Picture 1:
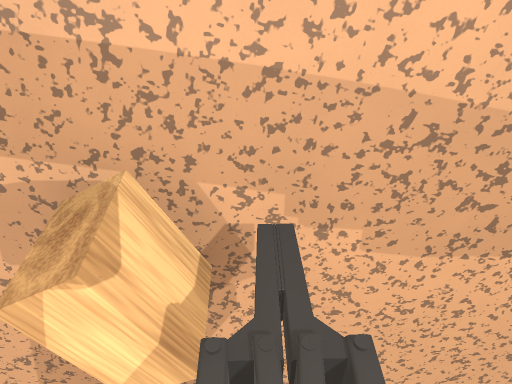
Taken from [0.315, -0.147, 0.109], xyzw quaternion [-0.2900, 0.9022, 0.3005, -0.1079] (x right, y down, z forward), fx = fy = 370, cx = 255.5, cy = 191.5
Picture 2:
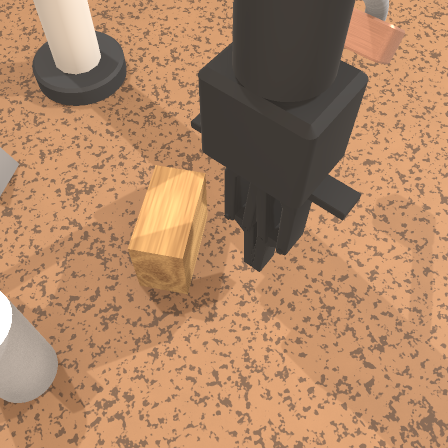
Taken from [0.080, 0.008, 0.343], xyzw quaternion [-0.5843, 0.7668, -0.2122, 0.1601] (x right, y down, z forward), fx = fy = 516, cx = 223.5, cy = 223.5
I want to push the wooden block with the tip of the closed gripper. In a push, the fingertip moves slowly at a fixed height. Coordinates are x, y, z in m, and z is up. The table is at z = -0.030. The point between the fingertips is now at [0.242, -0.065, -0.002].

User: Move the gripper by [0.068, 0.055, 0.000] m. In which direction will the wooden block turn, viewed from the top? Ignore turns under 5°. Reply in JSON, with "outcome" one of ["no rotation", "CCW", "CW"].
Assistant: {"outcome": "CCW"}

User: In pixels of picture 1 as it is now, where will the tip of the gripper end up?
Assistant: [67, 250]

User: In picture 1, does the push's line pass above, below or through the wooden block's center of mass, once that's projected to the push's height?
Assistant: Above it

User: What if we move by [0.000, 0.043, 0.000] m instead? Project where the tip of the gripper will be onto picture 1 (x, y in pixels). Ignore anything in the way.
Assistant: [219, 292]

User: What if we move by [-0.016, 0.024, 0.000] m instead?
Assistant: [271, 284]

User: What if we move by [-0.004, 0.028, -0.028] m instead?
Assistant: [244, 237]

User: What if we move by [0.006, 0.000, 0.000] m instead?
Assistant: [264, 234]

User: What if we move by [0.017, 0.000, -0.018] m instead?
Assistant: [241, 194]

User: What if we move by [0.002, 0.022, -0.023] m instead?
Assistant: [242, 232]

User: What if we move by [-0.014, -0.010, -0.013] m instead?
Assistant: [310, 219]
